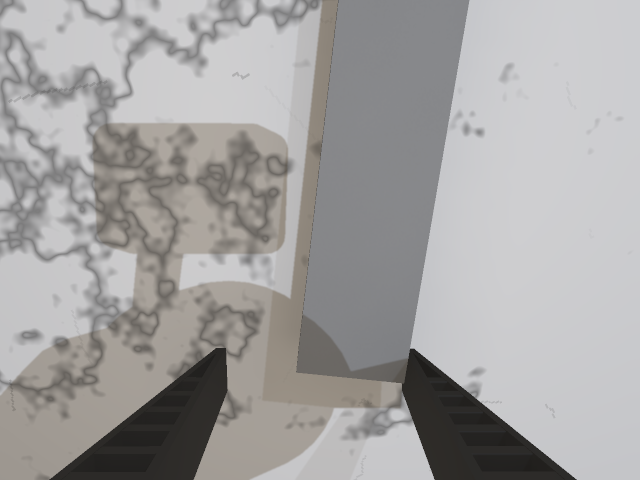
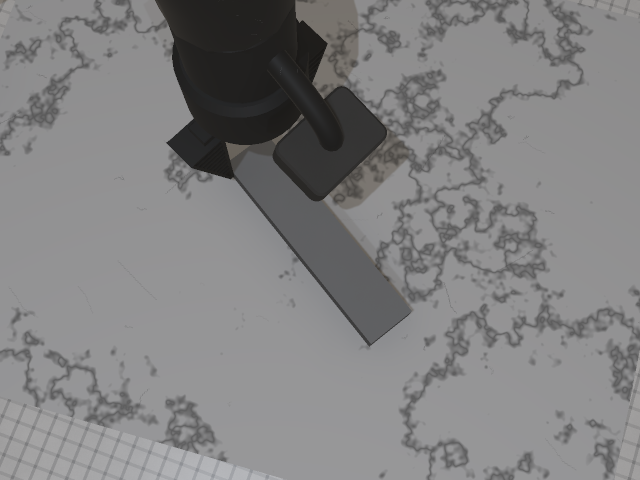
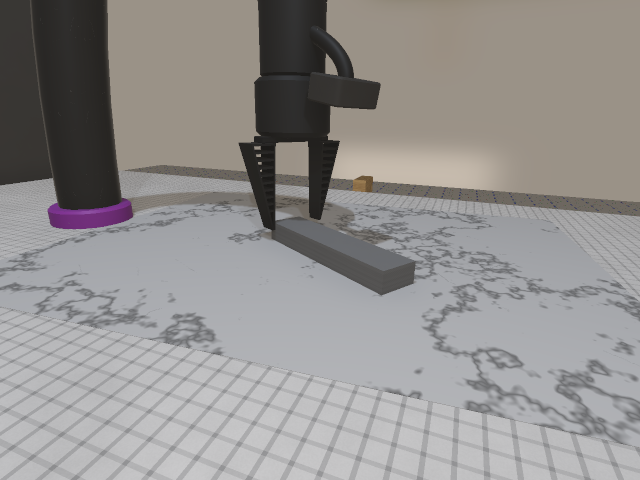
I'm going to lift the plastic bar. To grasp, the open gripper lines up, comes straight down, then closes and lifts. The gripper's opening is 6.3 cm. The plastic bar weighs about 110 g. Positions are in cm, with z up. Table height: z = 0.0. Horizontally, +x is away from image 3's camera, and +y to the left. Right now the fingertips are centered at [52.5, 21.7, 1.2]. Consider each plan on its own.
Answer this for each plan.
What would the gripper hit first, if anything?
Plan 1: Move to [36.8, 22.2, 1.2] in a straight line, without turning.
The plastic bar
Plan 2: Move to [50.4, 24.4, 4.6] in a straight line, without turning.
Nothing
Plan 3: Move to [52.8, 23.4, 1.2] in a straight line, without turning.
Nothing
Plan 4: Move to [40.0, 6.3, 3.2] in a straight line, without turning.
The plastic bar
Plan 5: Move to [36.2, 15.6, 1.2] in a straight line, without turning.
The plastic bar
